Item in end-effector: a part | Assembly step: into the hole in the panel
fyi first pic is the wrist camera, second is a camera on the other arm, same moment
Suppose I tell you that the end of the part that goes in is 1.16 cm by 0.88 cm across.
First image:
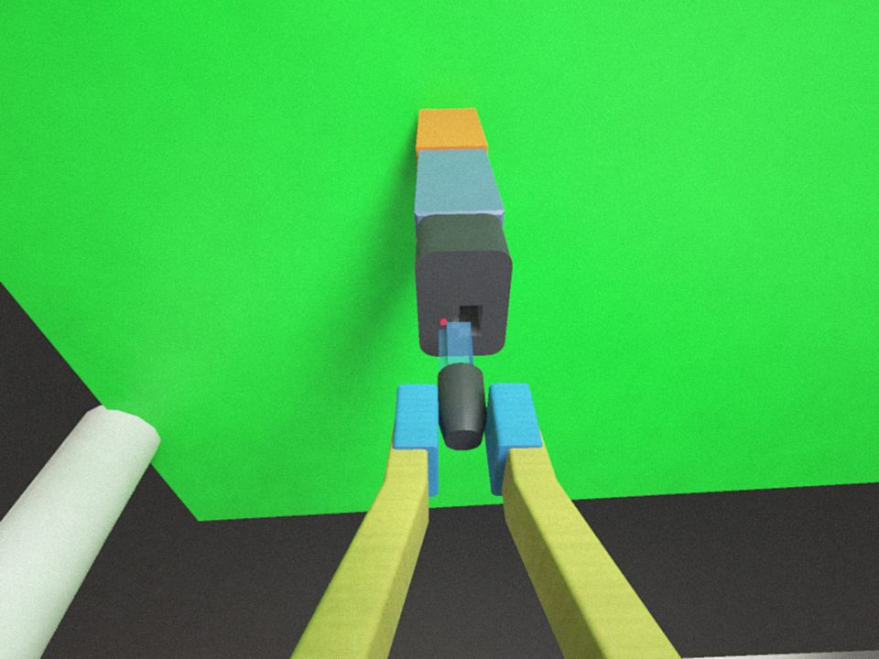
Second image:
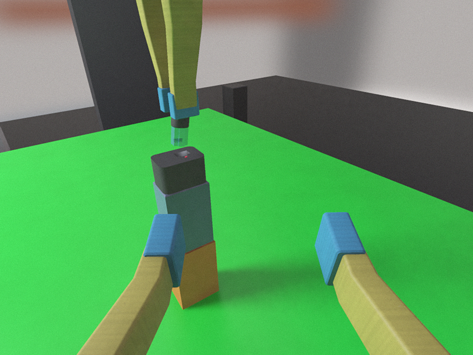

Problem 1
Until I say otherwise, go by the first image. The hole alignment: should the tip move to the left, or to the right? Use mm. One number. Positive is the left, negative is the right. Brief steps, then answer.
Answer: Tip at [457, 335], hole at [470, 321]
Gap along the axis ≈ 10.5 mm
Pushed straight in, it lands at [456, 313]
Its miss has a component of 13.7 px to the left
Scale that way ≈ 3.23 px/mm
Offset = 13.7 / 3.23 = 4.2 mm
So: -4.2
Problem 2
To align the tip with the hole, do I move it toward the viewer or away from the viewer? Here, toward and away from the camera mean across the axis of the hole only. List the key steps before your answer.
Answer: The first image: tip at [457, 335], hole at [470, 321]
The second image: tip at [179, 144], hole at [181, 153]
Let g be the gap along the axis, d the offset away from the first image's camera, and s the offset to the right in the first image
s ≈ -4.2 mm
In the first image it looks 3.6 mm out along the axis: 0.61 g + 0.79 d + 0.02 s = 3.6
In the second image it looks 7.4 mm out along the axis: 0.92 g + 0.18 d + 0.36 s = 7.4
Solving: g = 10.3 mm, d = -3.3 mm
So: Away
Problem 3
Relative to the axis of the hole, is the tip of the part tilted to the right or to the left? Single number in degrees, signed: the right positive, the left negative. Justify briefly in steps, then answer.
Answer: Tip at [457, 335]
30 mm back along its center line: [462, 427]
If it were straight, that would be at [463, 415]
The difference has a component of 2.7 px to the left
At about 4.17 px/mm, that's 2.7 / 4.17 = 0.6 mm
Its rear end leans asin(0.6 / 30) = 1° that way, so its tip points to the right
So: +1
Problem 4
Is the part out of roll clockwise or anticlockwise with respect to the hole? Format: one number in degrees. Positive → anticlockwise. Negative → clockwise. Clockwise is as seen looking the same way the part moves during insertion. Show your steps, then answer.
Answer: Across its tip, its midline runs from [442, 335] to [473, 335]
Matched to the hole, that would run from [442, 335] to [473, 334]
So it's rolled about 1° clockwise
So: -1
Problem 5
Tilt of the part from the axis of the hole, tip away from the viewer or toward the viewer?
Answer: Toward
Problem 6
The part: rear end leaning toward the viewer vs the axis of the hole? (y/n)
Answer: No
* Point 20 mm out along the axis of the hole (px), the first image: [475, 365]
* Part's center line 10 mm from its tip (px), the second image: [179, 132]
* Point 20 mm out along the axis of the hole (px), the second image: [179, 130]
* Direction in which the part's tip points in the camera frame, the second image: [-0.12, 0.91, 0.41]
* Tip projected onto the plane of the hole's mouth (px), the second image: [180, 156]
